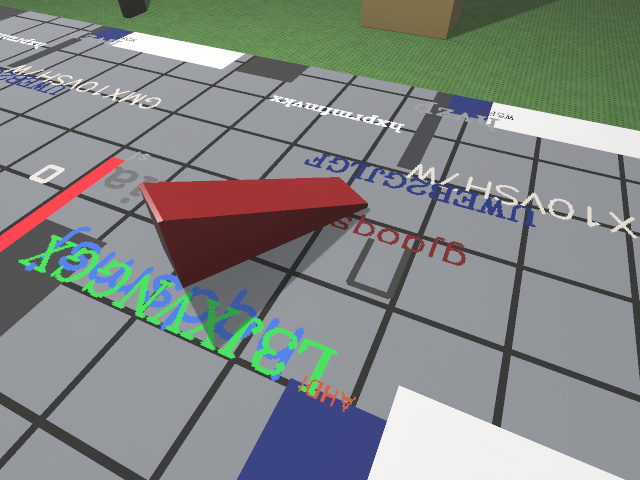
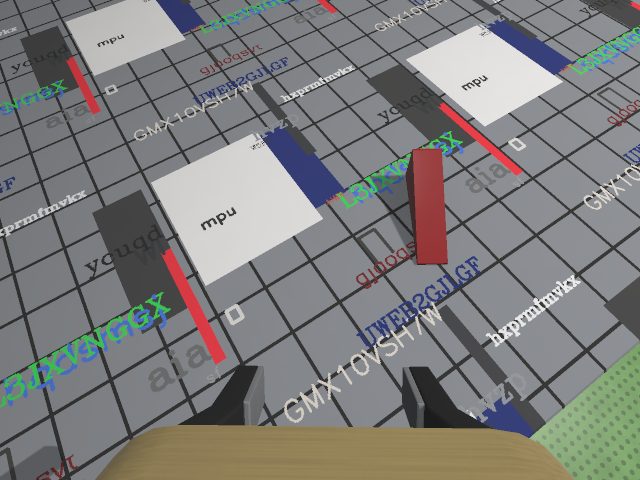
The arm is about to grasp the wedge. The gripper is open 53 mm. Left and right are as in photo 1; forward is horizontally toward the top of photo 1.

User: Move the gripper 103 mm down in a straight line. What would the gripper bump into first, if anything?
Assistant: Nothing
